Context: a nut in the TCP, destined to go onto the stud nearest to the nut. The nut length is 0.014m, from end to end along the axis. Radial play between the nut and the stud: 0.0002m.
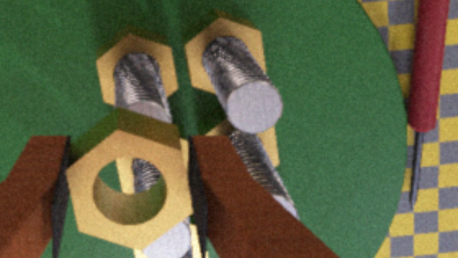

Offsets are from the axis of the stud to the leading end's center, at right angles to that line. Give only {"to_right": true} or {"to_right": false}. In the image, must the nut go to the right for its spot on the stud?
{"to_right": true}
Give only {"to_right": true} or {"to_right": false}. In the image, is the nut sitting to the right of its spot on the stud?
{"to_right": false}
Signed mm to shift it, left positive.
-4.3 mm
